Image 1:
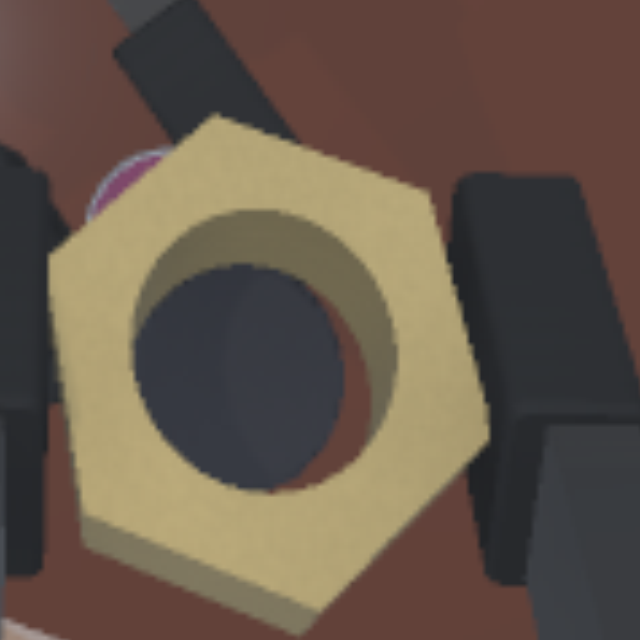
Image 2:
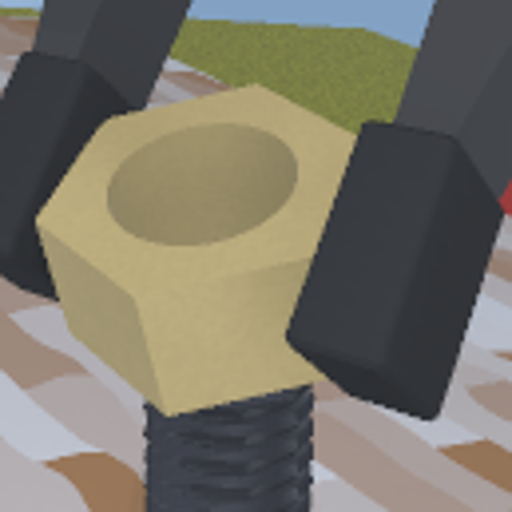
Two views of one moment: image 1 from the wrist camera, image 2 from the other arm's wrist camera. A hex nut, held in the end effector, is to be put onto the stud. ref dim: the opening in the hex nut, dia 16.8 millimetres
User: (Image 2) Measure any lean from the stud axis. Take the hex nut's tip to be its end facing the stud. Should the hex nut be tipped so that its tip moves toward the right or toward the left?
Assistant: Its tip should move toward the left.
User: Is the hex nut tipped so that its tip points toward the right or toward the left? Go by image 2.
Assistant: Its tip points toward the right.
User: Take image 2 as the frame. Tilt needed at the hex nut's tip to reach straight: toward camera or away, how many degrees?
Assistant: Toward, 19°
